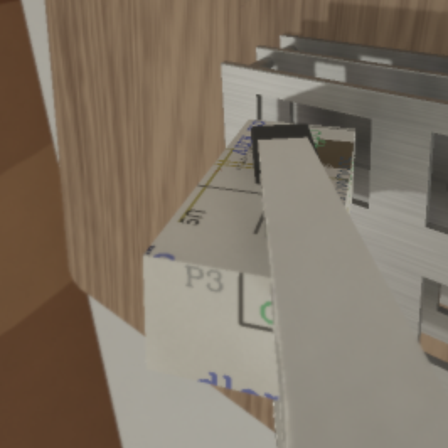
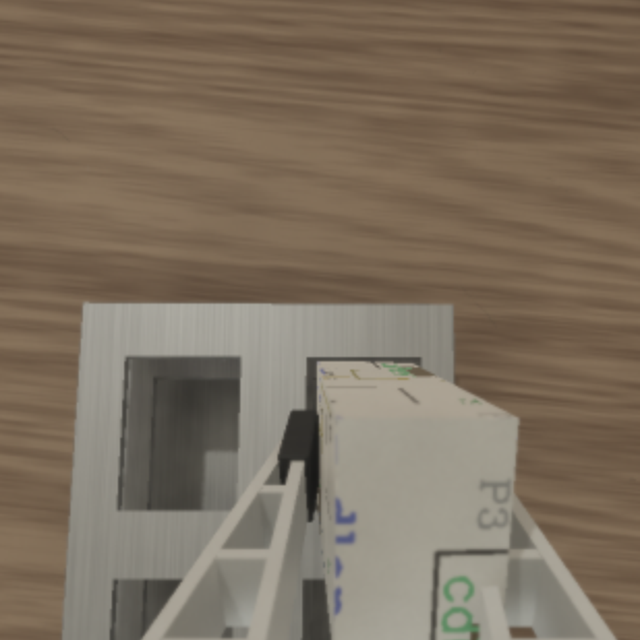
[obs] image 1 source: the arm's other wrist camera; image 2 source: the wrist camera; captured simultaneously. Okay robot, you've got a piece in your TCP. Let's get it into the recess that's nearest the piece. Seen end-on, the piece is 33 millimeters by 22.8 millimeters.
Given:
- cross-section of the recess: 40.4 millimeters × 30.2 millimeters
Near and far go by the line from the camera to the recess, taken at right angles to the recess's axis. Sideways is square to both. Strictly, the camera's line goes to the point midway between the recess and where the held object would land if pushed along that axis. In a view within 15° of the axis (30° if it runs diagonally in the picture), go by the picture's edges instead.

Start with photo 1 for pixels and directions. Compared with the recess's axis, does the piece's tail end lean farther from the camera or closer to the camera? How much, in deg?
closer, 19°
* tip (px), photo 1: (299, 158)
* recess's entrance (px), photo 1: (310, 148)
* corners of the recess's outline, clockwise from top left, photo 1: (256, 93), (371, 119), (368, 209), (259, 173)
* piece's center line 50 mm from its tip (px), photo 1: (266, 244)
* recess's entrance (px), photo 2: (363, 432)
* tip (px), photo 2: (362, 428)
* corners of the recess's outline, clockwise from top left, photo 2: (306, 356), (421, 357), (423, 511), (303, 511)
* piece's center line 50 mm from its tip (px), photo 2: (392, 484)
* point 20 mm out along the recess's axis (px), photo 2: (363, 418)
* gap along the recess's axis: 7.2 mm
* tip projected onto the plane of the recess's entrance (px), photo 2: (363, 433)
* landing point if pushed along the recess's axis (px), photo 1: (310, 149)
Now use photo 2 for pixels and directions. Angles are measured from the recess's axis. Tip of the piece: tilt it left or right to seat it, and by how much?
Right by 6°
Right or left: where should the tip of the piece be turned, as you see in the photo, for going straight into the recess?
right
